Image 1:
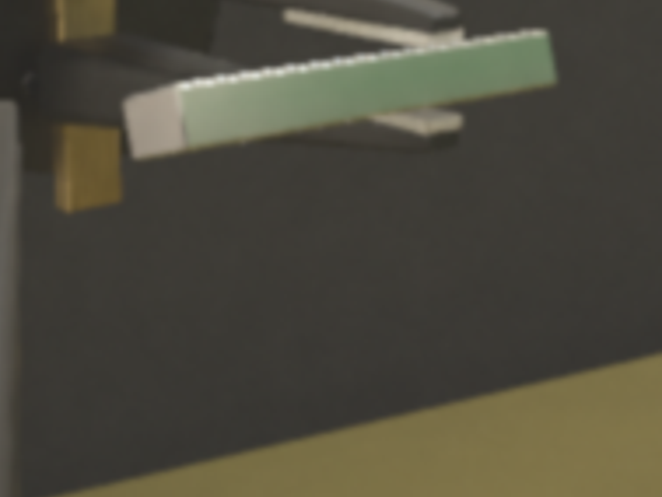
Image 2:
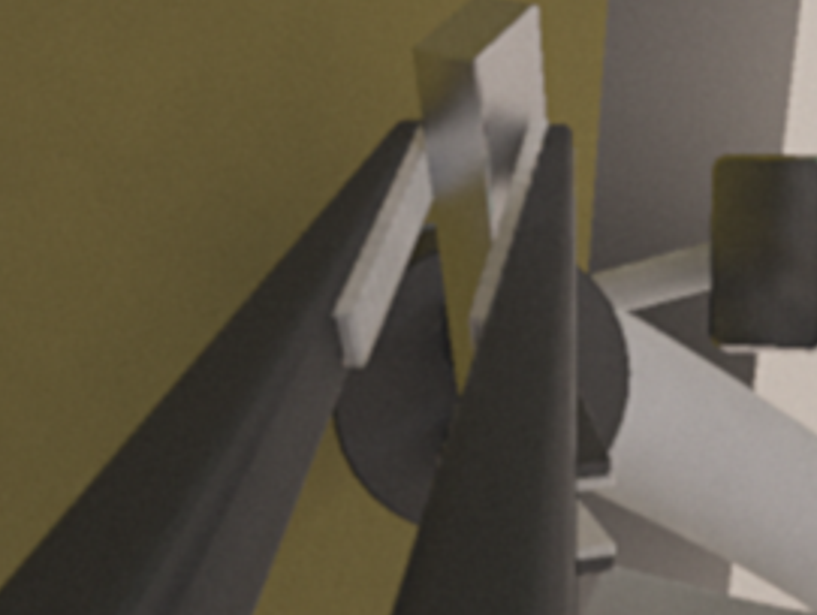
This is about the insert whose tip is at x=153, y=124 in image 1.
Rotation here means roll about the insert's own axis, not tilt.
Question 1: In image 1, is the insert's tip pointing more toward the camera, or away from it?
Toward
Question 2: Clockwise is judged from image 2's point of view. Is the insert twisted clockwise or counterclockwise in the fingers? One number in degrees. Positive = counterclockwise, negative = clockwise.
-16.9
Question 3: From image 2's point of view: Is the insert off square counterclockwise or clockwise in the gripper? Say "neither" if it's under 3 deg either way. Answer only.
Clockwise
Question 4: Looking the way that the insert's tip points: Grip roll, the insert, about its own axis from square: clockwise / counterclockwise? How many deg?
16.9 deg clockwise
